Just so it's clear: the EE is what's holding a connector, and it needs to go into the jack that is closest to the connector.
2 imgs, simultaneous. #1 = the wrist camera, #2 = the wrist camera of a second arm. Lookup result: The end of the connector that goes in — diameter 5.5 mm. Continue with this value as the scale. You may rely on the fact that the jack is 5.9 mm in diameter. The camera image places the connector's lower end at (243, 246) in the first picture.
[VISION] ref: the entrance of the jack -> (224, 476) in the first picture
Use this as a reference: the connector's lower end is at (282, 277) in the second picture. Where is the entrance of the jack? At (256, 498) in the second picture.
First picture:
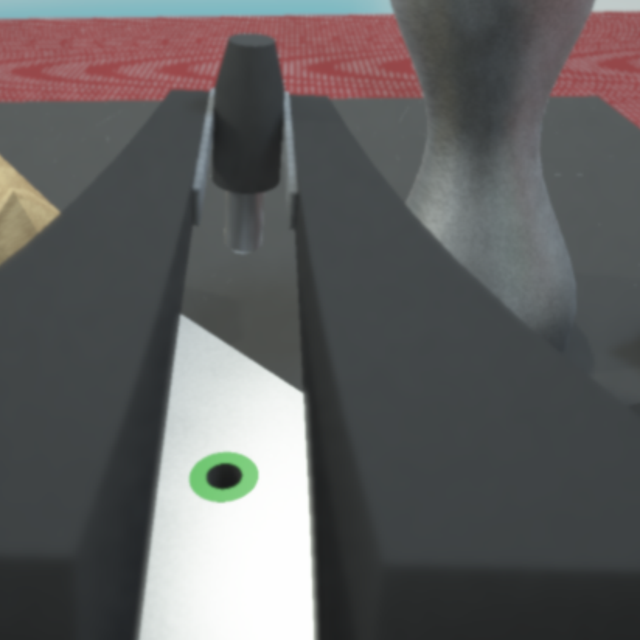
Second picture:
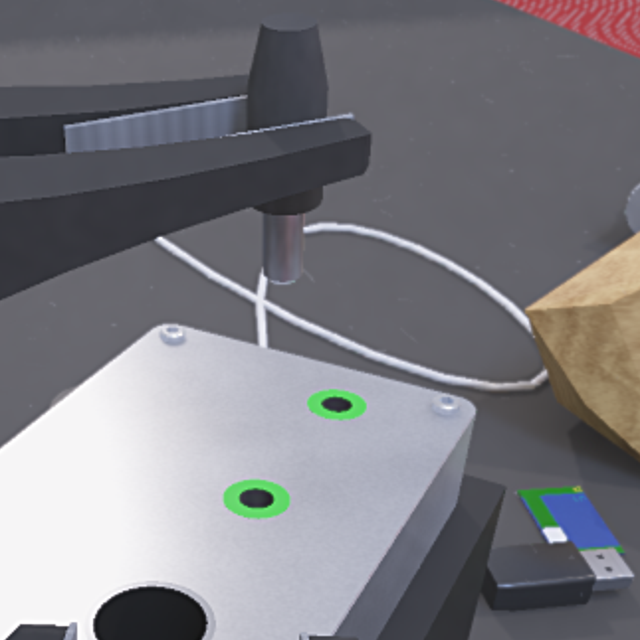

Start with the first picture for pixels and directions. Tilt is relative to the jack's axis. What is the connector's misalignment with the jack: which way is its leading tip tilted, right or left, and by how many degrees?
Left, 4 degrees

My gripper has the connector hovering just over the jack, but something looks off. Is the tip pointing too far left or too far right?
Too far left.

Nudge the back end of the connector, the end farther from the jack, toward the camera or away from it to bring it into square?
Away from it

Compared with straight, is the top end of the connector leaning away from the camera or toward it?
Toward
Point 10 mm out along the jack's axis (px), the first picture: (222, 421)
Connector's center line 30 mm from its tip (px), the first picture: (251, 50)
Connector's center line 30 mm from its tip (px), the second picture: (288, 36)
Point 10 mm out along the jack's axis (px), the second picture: (259, 446)
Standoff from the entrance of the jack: 39.4 mm
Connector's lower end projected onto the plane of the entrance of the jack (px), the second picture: (267, 511)
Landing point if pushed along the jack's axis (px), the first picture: (249, 474)
